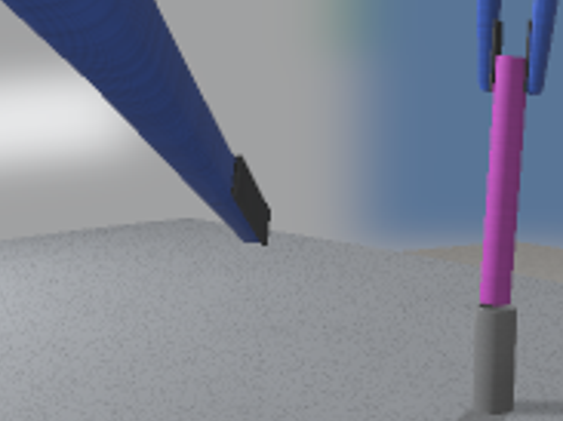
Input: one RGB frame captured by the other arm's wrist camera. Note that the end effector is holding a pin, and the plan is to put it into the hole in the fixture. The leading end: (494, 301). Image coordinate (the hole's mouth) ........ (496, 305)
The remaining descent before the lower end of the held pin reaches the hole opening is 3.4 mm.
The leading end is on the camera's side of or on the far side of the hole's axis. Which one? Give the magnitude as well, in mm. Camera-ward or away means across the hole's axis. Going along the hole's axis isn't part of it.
Hard to tell from this view: probably between 15.0 mm to the camera's side and 8.0 mm to the far side. A closer look or another angle would help.

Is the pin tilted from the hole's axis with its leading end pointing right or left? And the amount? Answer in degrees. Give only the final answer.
Left, 3°

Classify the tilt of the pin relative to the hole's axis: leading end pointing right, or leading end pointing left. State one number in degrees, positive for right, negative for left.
-3
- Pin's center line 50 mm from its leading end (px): (505, 156)
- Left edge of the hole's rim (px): (478, 305)
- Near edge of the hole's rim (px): (496, 309)
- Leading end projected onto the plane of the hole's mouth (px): (494, 311)
